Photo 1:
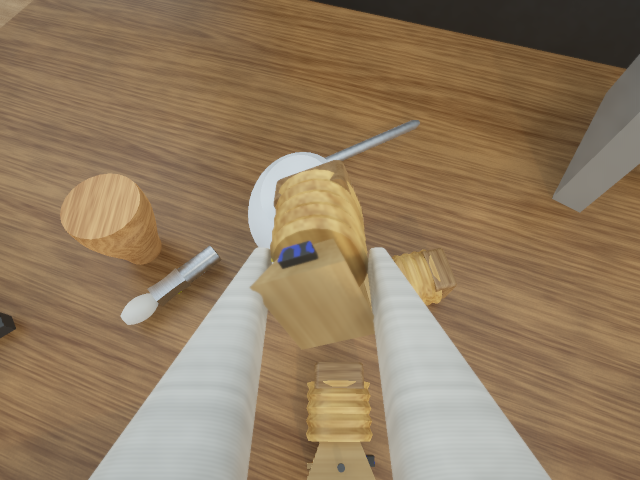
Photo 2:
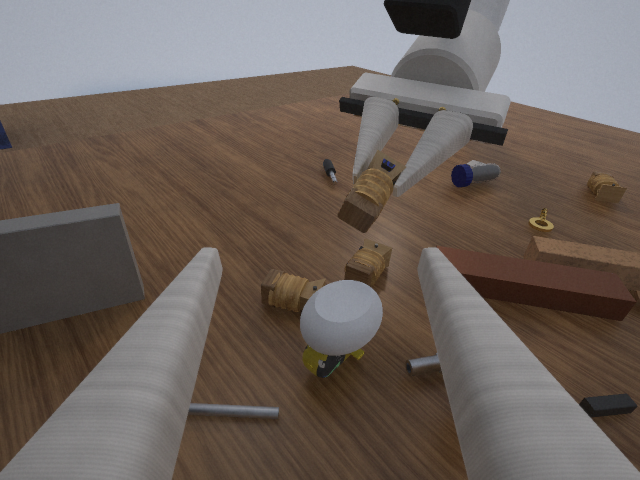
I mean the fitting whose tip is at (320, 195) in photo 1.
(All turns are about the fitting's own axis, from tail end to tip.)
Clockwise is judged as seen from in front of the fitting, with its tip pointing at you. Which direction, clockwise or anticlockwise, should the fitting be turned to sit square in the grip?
anticlockwise
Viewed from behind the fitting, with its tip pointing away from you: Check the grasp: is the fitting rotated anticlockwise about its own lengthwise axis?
yes
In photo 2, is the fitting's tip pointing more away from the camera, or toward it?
toward
